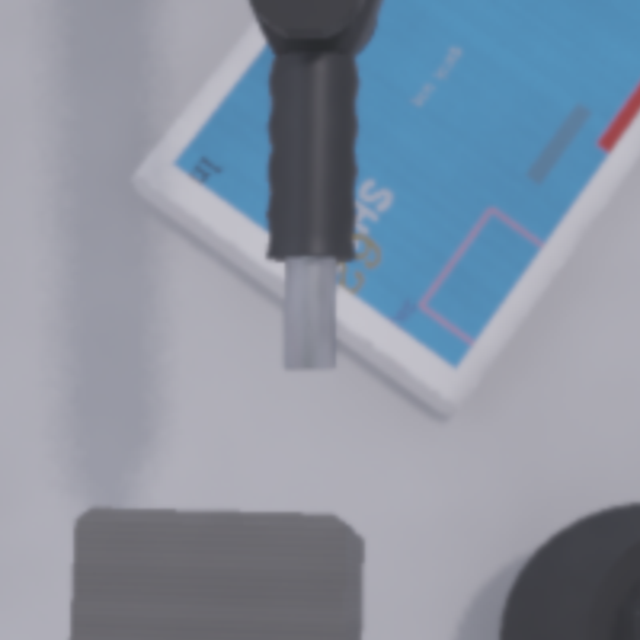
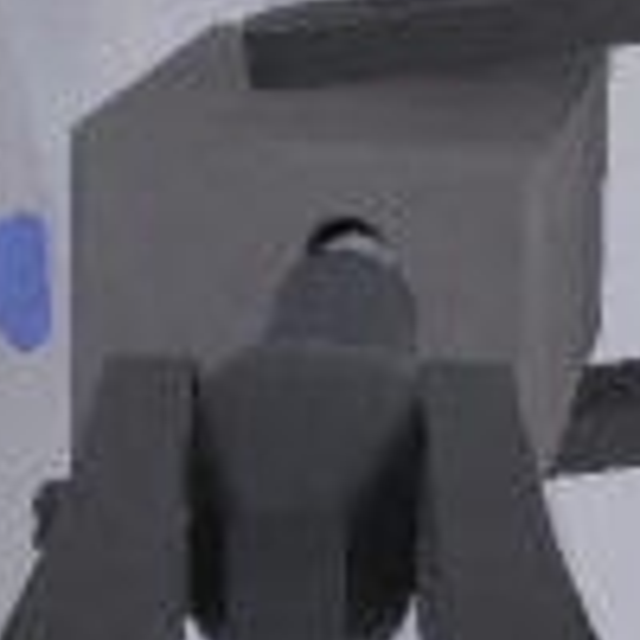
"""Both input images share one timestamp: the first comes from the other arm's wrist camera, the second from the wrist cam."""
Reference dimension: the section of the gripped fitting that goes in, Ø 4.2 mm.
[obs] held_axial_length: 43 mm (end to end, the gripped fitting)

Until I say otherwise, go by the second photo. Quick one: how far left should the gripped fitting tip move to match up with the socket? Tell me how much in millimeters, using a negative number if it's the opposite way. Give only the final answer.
+2.9
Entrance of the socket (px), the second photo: (346, 259)
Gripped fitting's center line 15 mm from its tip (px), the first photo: (312, 181)
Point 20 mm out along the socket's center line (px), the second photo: (265, 364)
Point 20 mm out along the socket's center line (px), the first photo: (282, 278)
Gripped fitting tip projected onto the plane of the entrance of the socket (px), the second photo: (396, 216)
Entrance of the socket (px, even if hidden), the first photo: (275, 518)
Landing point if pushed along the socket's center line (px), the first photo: (305, 517)
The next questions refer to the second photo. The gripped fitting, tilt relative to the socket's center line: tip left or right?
Left
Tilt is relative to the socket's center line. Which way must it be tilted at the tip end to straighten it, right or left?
right
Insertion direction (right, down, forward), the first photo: [-0.03, 0.99, -0.10]
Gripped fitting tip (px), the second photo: (355, 272)
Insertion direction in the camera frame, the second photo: [0.18, -0.15, 0.97]
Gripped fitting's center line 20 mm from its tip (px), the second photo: (328, 393)
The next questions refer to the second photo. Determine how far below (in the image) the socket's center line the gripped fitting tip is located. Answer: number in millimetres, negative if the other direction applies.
-2.6
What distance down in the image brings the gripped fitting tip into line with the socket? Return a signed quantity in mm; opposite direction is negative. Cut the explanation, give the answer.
+2.6
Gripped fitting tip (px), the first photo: (309, 369)
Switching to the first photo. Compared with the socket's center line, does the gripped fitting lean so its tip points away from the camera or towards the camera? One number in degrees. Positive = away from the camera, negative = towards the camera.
+8
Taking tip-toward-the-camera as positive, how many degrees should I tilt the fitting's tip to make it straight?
8 degrees
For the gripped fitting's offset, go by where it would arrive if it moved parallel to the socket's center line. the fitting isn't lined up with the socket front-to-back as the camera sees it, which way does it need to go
back, away from the camera
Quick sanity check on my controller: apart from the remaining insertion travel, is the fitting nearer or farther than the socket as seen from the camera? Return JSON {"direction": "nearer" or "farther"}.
{"direction": "nearer"}
